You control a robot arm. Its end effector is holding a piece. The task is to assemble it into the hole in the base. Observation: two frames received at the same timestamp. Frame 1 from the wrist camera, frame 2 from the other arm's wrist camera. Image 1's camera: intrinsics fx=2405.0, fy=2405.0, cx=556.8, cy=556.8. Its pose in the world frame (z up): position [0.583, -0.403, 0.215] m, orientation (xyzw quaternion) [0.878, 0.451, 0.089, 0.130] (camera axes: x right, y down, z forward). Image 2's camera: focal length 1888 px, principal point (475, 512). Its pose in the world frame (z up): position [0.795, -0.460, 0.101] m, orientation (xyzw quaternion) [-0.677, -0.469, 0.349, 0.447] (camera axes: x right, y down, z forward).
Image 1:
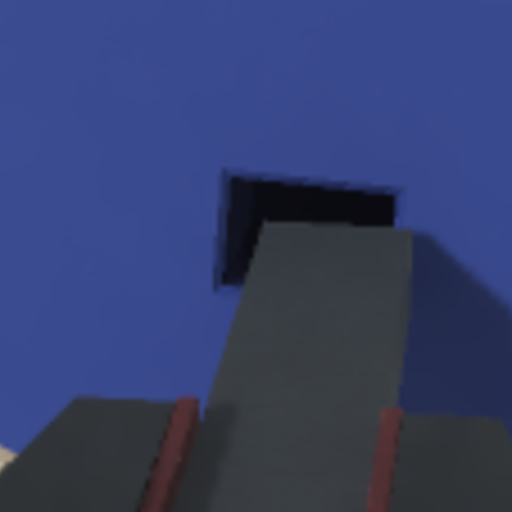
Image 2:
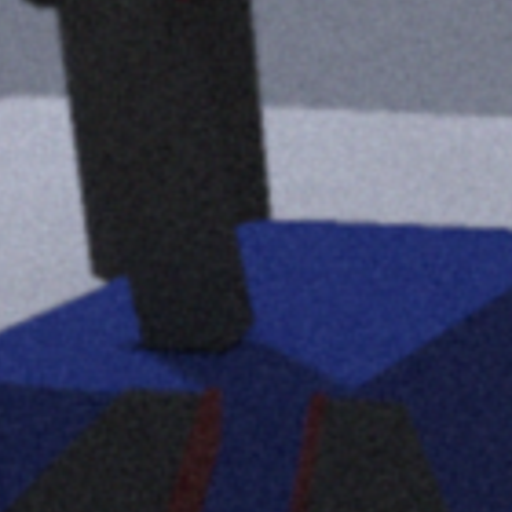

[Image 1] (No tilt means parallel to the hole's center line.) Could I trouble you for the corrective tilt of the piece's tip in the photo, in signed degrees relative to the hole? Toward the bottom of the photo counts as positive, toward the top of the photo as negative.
+9°

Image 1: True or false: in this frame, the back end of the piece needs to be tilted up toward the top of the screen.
True

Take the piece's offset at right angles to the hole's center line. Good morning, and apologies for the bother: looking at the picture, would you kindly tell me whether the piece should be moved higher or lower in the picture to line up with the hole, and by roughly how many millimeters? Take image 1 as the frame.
Higher, by 1.5 mm

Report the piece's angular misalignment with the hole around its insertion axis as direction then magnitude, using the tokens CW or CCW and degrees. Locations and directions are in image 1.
CCW 4

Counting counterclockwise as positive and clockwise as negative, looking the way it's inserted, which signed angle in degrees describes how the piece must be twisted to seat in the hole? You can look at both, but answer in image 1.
-4°
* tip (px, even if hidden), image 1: (338, 265)
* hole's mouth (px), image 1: (308, 241)
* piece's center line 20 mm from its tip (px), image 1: (313, 377)
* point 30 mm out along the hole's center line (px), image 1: (278, 337)
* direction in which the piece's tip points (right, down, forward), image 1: [0.00, -0.46, 0.89]
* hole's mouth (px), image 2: (189, 341)
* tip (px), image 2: (200, 339)
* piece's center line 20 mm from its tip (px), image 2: (159, 155)
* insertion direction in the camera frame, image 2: [0.05, 0.93, 0.36]
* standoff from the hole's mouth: 0.7 mm
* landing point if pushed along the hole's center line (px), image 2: (201, 345)
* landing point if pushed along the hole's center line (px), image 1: (338, 263)

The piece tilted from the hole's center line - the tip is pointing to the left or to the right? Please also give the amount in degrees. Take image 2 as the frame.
right, 6 deg

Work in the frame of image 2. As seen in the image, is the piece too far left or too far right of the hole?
Too far right

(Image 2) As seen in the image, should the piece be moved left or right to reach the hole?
Left
